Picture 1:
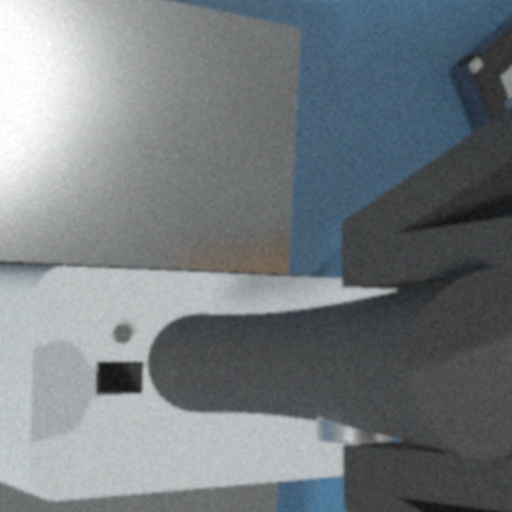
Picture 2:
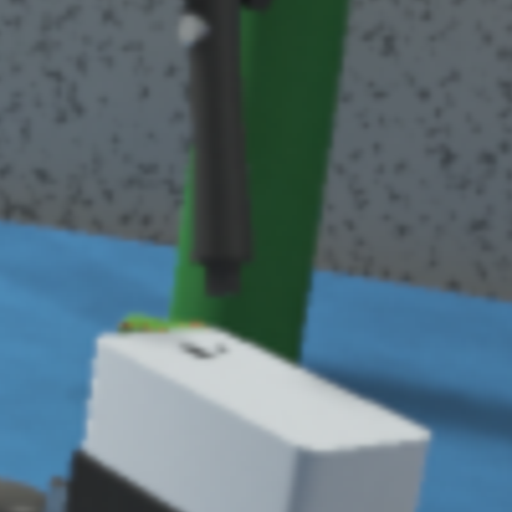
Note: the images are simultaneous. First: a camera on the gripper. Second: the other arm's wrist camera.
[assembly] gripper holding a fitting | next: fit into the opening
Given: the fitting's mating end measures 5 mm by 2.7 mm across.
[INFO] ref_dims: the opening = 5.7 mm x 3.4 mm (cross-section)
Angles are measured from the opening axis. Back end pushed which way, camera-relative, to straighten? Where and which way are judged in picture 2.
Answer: Toward the camera.
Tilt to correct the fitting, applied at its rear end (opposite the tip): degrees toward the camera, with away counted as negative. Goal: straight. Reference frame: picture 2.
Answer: 19°
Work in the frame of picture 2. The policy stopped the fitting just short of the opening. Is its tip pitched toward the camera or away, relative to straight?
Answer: Its tip is pitched toward the camera.
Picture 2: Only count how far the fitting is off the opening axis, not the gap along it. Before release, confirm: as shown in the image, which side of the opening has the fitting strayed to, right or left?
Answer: Right
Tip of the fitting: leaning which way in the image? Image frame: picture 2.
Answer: Right
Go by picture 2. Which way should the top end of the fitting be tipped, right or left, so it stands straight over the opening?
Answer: It should be tipped right.
